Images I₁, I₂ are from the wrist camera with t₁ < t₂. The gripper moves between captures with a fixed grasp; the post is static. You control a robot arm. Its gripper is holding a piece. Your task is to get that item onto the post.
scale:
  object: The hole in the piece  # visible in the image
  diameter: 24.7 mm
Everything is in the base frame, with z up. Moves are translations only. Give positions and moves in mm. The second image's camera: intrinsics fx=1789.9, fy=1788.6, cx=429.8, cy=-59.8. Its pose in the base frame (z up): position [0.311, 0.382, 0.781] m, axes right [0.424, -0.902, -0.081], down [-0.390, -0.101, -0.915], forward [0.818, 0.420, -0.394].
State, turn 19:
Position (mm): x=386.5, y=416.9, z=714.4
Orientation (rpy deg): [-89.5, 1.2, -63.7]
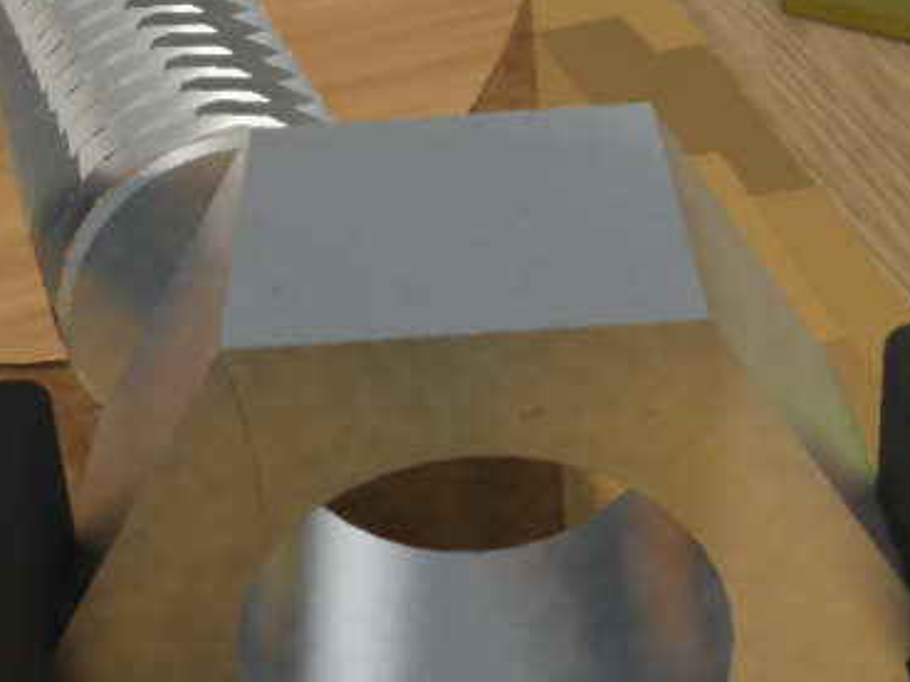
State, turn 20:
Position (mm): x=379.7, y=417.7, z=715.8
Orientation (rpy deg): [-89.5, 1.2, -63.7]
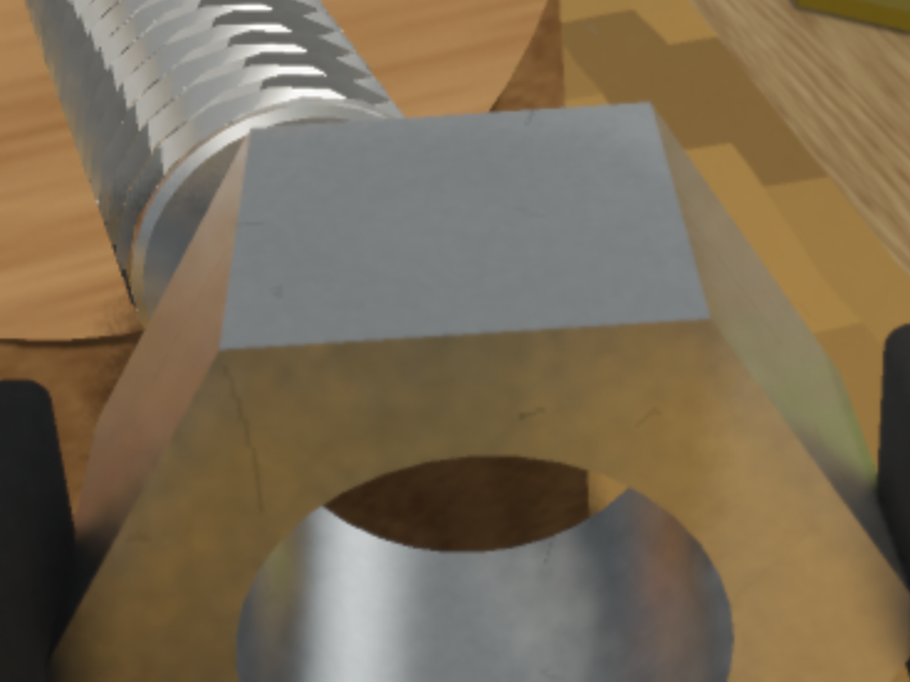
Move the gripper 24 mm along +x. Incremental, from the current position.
x=24.0, y=0.0, z=0.0

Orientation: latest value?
[-89.5, 1.2, -63.7]

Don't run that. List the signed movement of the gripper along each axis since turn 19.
x=-6.8, y=0.8, z=1.4
